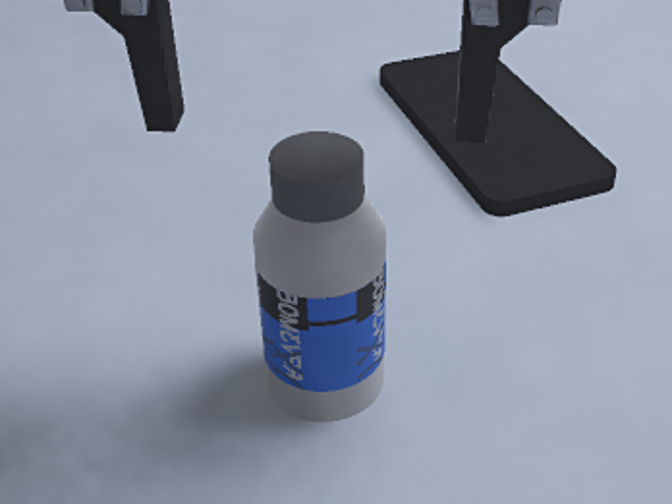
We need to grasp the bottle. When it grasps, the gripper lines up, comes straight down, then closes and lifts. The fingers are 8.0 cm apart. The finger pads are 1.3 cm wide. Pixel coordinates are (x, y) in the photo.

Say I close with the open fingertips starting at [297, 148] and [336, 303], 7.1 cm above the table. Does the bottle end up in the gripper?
Yes.
